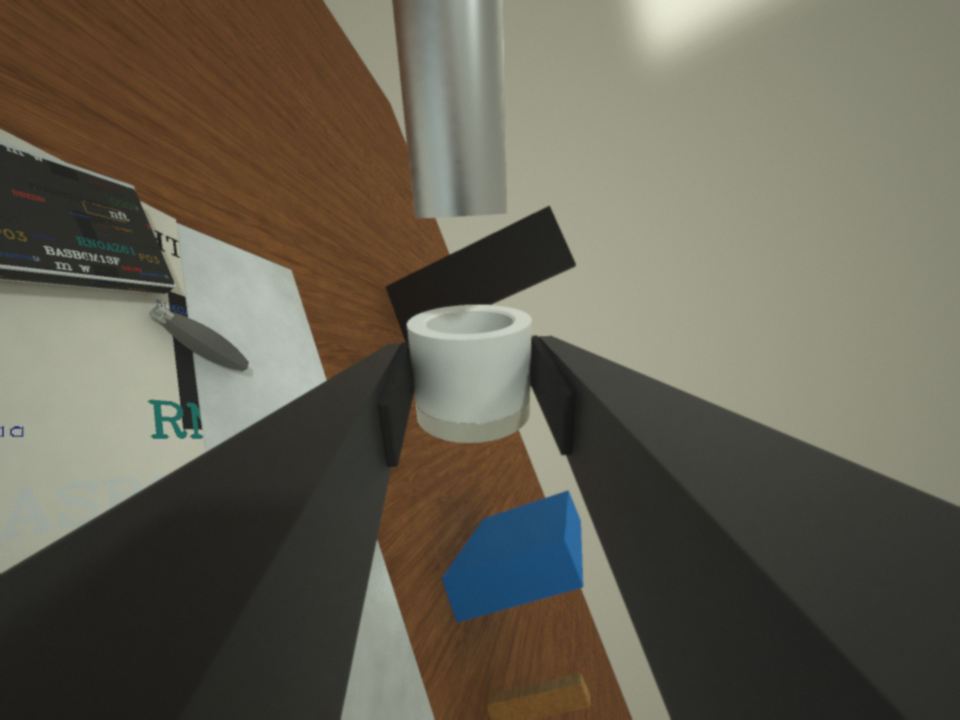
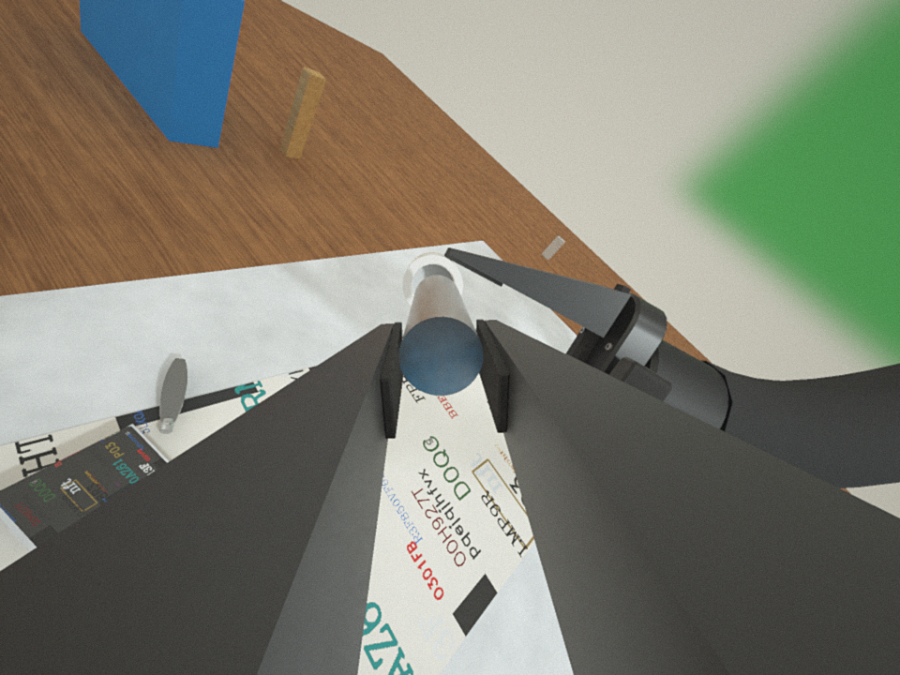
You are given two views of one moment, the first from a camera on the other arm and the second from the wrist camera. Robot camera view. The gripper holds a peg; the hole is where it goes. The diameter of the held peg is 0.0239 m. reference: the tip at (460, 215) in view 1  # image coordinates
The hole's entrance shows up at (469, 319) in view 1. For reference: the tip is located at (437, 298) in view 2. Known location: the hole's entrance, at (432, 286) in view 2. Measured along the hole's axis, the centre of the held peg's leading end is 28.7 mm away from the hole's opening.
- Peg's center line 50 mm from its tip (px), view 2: (438, 321)
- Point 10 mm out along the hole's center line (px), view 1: (468, 285)

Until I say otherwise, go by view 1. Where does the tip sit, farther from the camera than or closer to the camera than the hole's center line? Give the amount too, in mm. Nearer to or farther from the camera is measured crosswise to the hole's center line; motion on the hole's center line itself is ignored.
Closer, 3 mm

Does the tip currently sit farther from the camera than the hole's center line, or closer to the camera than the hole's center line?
Closer
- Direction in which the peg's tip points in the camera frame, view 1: [0.05, 0.93, 0.37]
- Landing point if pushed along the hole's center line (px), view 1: (466, 322)
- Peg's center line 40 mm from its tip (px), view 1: (449, 22)
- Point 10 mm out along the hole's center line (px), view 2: (433, 288)
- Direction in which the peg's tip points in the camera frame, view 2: [-0.05, -0.29, 0.96]
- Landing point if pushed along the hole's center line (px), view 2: (435, 289)
